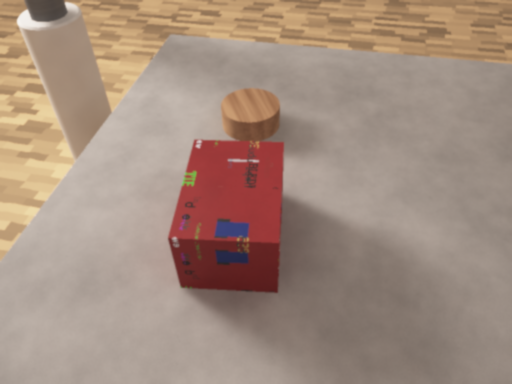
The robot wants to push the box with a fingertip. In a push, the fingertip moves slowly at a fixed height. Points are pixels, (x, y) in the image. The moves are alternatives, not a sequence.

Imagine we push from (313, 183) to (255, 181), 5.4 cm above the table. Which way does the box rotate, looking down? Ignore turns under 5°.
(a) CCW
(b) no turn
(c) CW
a

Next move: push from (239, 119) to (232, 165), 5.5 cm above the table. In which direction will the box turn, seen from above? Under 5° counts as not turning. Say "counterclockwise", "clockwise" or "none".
none

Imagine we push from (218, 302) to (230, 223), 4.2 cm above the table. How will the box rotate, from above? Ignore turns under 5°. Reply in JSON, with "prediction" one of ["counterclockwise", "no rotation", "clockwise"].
{"prediction": "no rotation"}
